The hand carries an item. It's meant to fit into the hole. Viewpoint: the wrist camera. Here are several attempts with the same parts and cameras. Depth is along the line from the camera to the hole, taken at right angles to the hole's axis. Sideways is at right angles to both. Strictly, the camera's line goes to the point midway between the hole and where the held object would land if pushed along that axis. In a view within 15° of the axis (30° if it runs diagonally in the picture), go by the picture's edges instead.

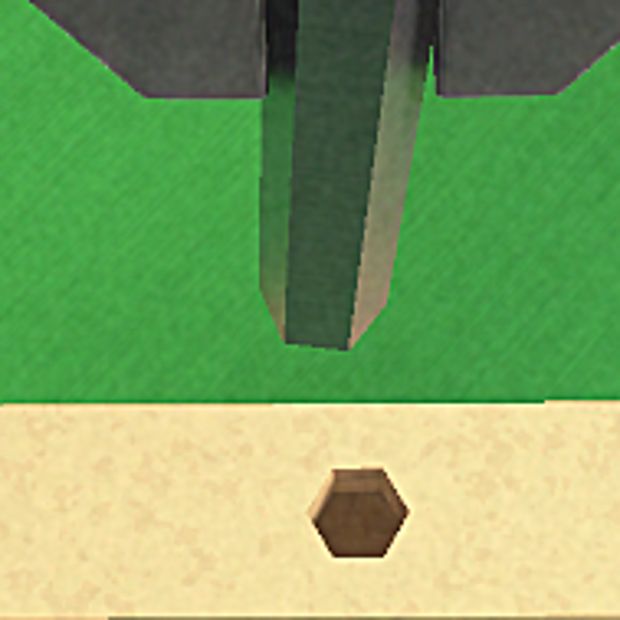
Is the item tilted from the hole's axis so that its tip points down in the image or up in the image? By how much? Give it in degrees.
6° down
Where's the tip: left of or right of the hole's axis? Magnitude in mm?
2.4 mm left
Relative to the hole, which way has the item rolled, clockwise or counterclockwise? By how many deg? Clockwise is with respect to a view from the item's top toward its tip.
7° clockwise
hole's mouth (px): [358, 512]

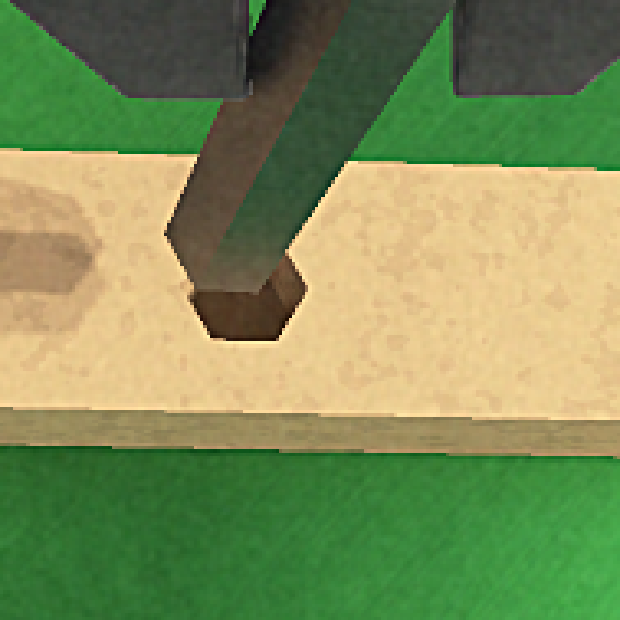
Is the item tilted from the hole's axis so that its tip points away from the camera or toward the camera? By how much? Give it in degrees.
0°
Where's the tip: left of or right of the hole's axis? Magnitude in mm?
1.8 mm left
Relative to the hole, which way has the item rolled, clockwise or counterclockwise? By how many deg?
0°
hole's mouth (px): [244, 287]

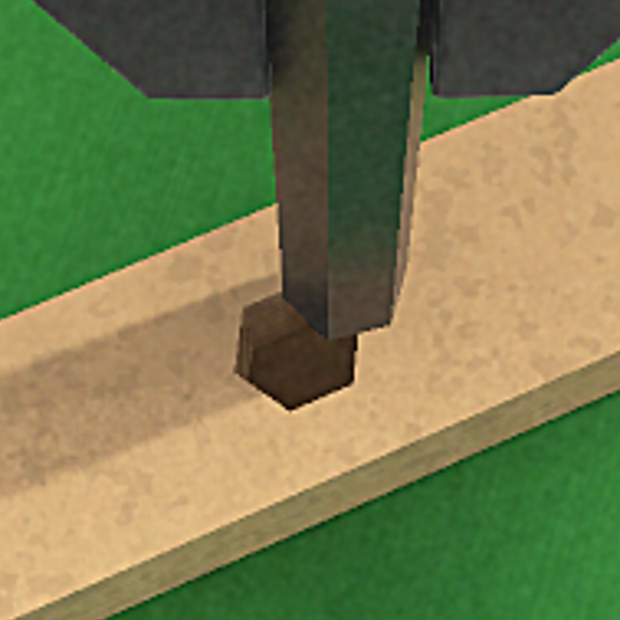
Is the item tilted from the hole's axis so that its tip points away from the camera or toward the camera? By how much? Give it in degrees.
3° toward
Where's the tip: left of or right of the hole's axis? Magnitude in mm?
3.5 mm right
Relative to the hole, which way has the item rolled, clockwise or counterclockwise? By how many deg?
9° clockwise
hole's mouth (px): [297, 345]

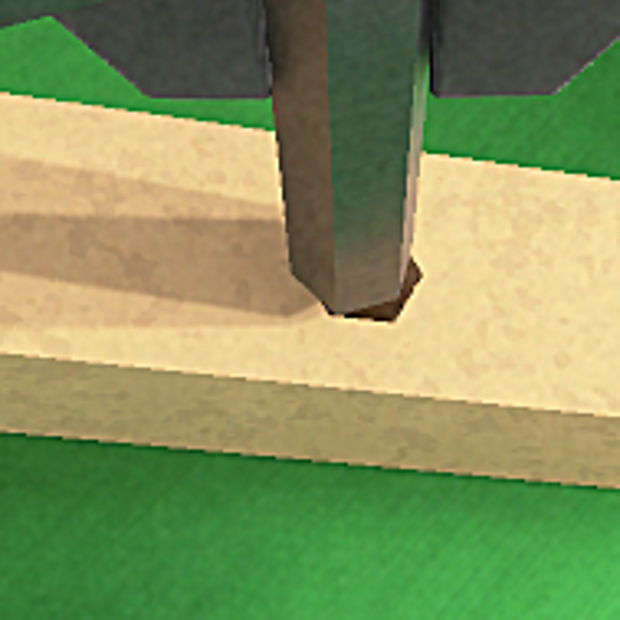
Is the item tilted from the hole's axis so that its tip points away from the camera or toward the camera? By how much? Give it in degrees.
18° away
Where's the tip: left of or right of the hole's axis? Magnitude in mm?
0.7 mm left
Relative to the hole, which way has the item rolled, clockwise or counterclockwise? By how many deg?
16° counterclockwise
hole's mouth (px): [359, 267]

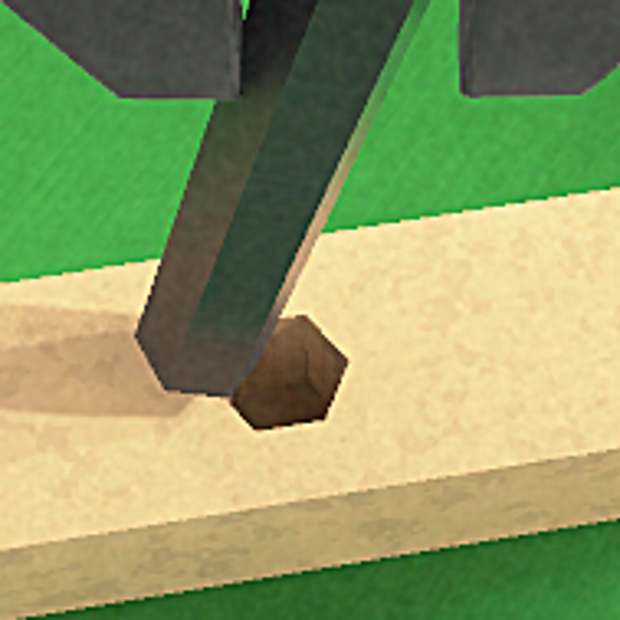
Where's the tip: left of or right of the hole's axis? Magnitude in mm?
5.2 mm left
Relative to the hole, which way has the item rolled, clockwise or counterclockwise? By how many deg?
10° clockwise
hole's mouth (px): [280, 372]

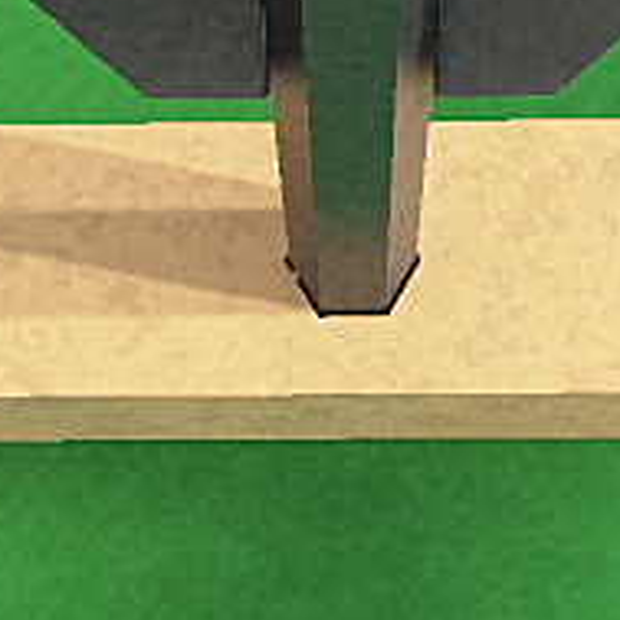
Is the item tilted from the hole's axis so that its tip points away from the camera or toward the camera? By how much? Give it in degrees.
0°
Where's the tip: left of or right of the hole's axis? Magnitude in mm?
0.0 mm
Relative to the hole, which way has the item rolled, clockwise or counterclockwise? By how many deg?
0°
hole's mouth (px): [352, 259]

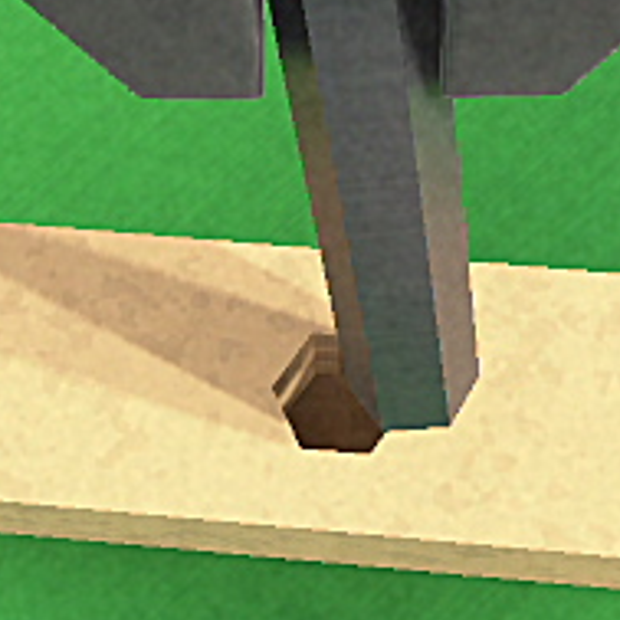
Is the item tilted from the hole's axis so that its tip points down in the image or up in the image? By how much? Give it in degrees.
18° down
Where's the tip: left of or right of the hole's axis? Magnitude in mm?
4.8 mm right
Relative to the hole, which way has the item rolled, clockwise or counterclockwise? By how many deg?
8° counterclockwise
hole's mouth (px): [340, 393]

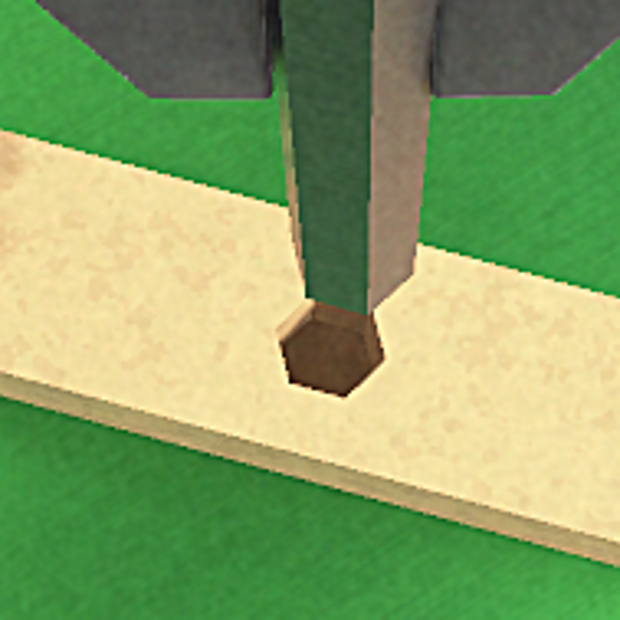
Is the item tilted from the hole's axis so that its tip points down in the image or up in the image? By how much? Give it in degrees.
4° down
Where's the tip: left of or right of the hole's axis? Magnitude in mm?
0.2 mm right
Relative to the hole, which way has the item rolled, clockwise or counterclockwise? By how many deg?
2° clockwise
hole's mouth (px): [330, 343]
